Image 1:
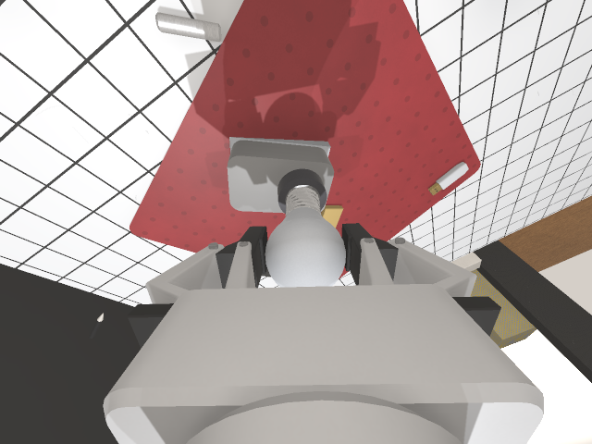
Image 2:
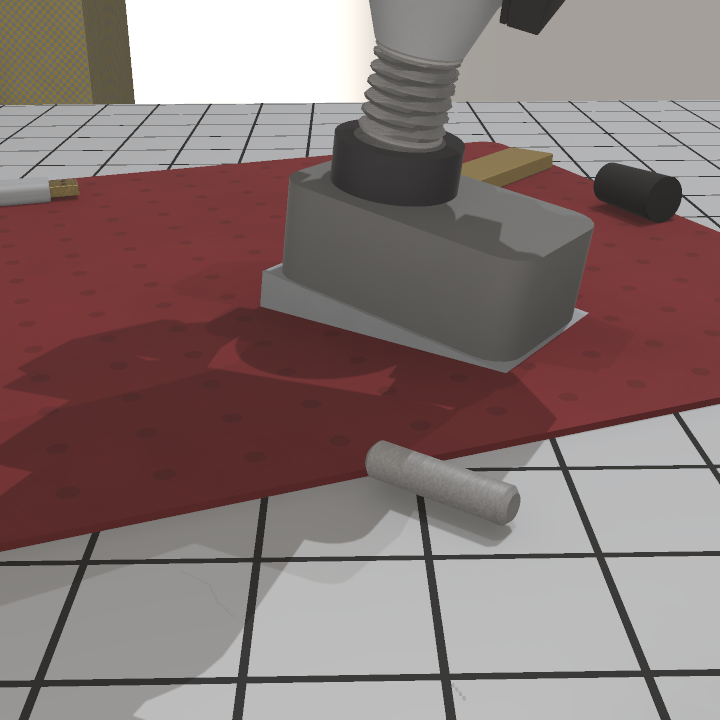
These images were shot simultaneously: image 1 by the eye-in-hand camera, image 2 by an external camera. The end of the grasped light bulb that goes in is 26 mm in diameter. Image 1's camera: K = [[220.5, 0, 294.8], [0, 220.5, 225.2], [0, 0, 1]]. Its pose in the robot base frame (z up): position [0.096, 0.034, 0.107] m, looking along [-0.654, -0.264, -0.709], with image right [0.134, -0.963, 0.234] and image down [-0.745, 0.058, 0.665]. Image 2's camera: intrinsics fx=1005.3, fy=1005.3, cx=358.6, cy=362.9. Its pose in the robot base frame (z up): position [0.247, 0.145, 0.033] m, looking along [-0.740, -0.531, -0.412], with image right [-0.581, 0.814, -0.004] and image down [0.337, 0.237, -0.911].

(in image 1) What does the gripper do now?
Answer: Swing the grasped light bulb's rear end 5 degrees right, pivoting on its leading end. Move the grasped light bulb 0.6 mm farther from the camera. Then push it straight in.
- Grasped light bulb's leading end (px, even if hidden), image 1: (302, 200)
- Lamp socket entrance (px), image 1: (302, 199)
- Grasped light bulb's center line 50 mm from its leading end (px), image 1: (304, 247)
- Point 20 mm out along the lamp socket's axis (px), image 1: (306, 215)
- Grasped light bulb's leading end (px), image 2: (400, 134)
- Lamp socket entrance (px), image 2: (400, 137)
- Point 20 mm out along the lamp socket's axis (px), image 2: (409, 69)
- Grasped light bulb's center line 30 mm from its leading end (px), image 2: (423, 31)
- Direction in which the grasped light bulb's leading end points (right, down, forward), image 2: [-0.19, 0.84, 0.52]
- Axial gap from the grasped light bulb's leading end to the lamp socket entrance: 1.3 mm
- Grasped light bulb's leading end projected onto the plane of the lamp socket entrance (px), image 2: (399, 138)
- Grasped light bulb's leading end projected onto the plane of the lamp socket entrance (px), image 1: (302, 199)
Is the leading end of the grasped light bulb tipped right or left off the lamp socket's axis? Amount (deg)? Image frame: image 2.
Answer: Left, 5 degrees
